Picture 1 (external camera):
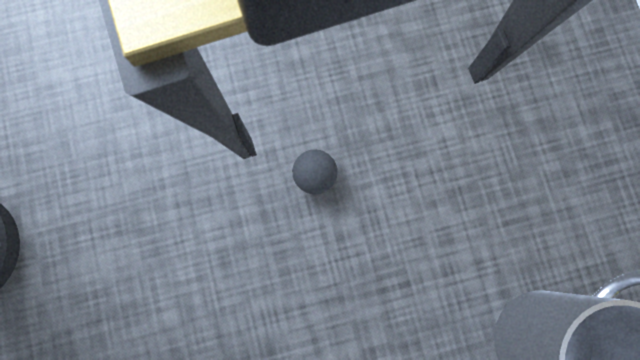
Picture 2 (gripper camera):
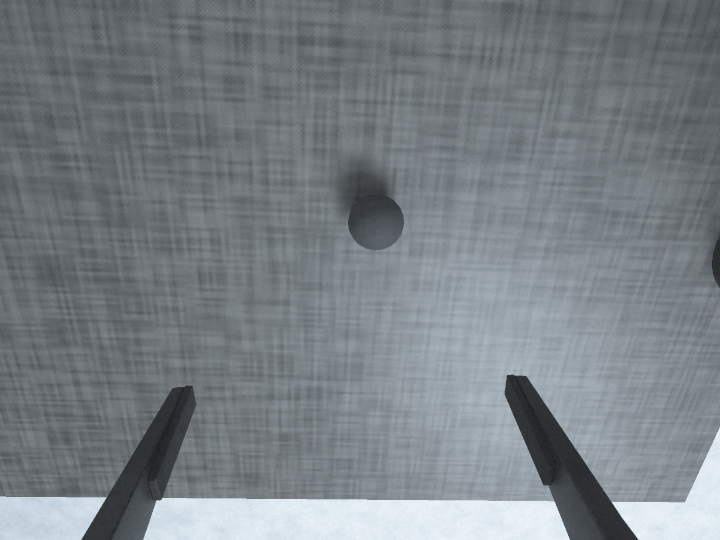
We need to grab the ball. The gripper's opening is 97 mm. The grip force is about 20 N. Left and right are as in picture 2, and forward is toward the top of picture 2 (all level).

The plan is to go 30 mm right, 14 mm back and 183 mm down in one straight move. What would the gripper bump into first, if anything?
Nothing
